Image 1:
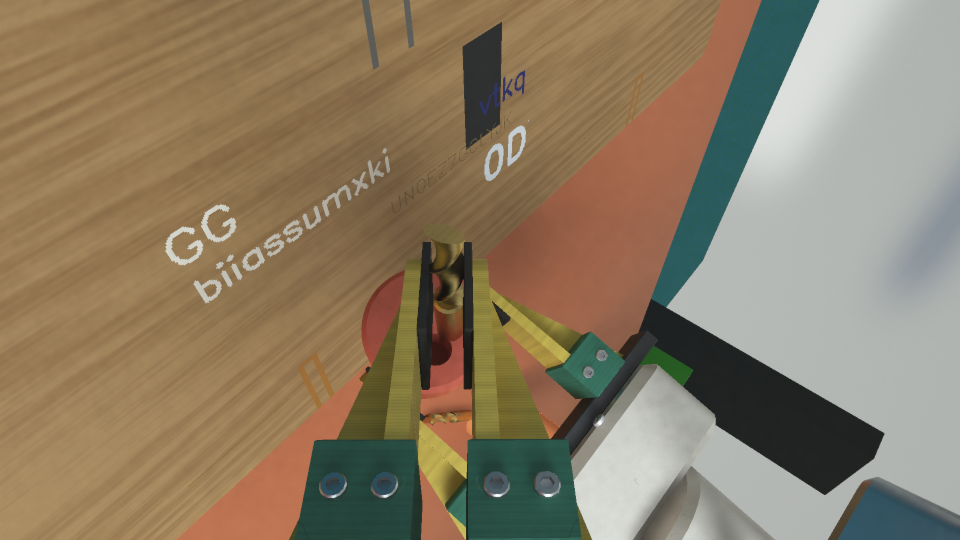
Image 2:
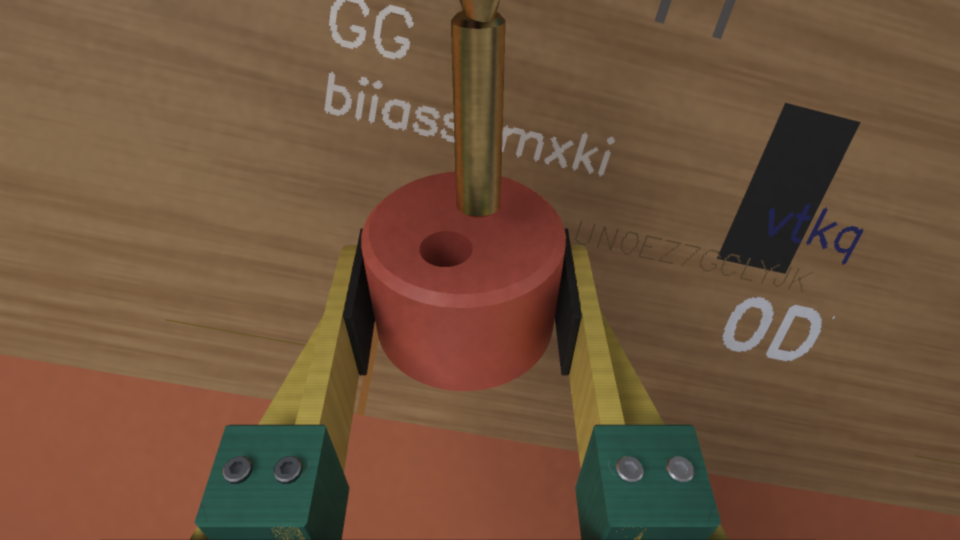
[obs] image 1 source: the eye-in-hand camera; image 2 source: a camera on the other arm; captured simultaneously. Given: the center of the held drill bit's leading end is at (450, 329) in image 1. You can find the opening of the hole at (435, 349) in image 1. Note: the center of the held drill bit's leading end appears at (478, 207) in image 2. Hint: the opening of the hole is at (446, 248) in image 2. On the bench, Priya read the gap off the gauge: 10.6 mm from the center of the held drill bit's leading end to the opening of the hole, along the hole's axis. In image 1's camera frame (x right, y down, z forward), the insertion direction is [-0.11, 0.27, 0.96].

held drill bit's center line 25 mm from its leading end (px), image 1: (449, 308)
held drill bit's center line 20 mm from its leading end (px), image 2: (478, 109)
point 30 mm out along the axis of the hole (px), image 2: (439, 118)
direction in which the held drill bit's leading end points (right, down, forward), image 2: [0.00, 0.78, 0.63]
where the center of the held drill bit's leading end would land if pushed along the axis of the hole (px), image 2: (478, 248)
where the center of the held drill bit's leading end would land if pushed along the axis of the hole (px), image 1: (448, 334)
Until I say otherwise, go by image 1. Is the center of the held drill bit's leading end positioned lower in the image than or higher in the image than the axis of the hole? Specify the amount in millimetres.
higher, 5.1 mm
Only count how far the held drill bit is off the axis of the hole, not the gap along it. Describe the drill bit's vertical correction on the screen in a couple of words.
Move it down
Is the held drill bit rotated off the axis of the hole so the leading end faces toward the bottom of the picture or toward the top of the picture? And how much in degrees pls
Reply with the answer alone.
down, 3.6°
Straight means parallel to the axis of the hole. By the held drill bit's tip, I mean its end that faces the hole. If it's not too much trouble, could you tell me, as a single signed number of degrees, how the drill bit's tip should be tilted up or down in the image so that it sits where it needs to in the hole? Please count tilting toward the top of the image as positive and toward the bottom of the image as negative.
+3.6°
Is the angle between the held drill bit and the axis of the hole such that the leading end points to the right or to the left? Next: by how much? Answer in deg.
right, 4.7°
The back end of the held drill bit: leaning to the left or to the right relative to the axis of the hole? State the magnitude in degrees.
left, 4.7°
